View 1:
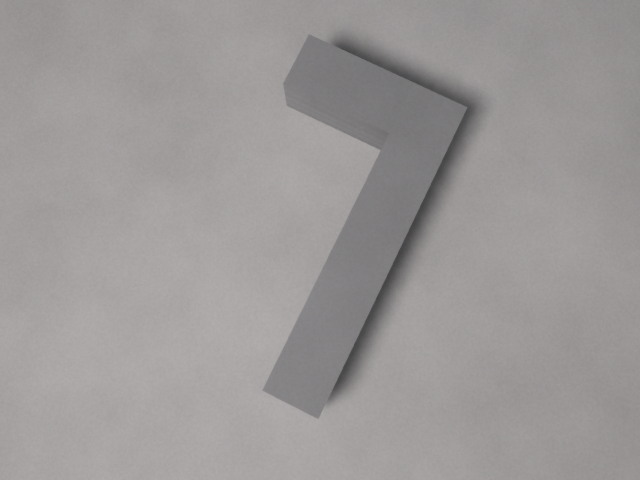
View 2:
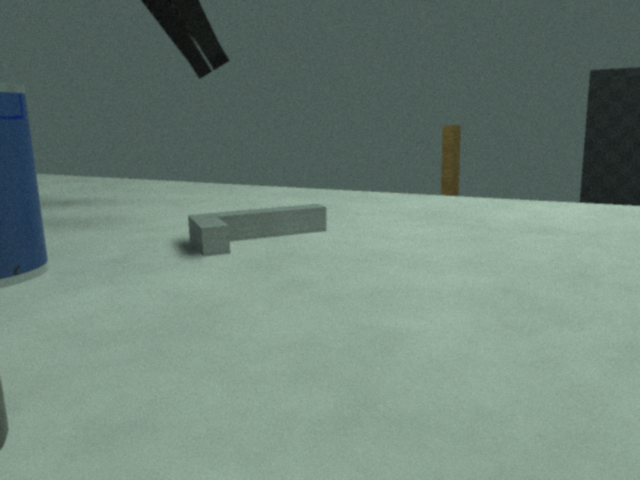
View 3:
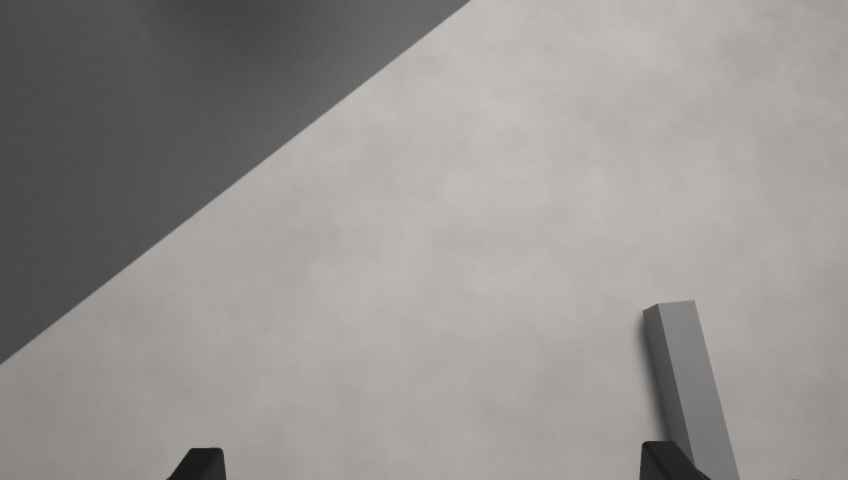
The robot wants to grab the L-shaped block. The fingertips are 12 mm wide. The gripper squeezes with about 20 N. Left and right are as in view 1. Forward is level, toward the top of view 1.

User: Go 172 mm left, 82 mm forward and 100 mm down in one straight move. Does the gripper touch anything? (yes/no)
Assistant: no
